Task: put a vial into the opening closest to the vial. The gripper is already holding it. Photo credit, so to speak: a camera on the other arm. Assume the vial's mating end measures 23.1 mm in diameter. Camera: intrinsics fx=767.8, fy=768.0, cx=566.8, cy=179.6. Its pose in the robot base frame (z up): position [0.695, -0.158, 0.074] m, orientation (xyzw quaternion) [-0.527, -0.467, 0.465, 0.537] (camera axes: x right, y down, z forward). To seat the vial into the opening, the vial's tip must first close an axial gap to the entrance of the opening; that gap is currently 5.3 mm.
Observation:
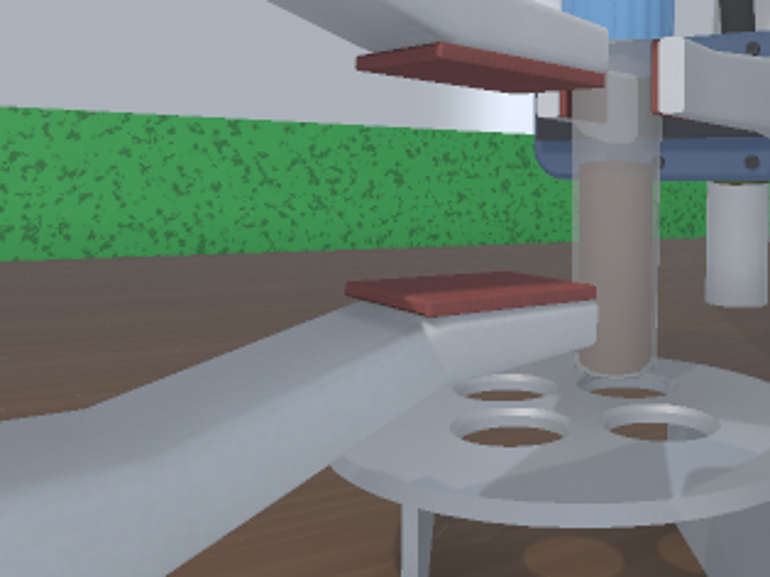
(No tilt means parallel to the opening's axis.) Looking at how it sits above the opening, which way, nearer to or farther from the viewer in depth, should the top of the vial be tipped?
Away from the viewer

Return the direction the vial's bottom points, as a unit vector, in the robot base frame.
[-0.18, 0.04, -0.98]

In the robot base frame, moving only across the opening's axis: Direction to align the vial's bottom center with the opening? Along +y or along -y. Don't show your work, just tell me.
+y

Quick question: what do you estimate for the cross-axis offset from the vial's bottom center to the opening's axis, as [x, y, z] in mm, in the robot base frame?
[0.9, 3.7, 0.0]

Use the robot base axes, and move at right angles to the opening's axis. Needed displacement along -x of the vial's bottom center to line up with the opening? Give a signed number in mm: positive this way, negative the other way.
-0.9

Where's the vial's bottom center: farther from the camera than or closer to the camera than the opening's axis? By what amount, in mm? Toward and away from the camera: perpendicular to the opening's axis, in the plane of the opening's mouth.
Unclear from this view: somewhere between 2.0 mm closer and 9.0 mm farther. A closer look or another angle would help.
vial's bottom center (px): [614, 364]
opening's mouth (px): [628, 384]
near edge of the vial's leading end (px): [613, 380]
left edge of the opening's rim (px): [582, 382]
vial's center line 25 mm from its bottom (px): [615, 277]
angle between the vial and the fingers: 99 degrees
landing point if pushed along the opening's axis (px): [614, 383]
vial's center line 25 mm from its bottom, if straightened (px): [615, 274]
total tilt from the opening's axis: 10 degrees
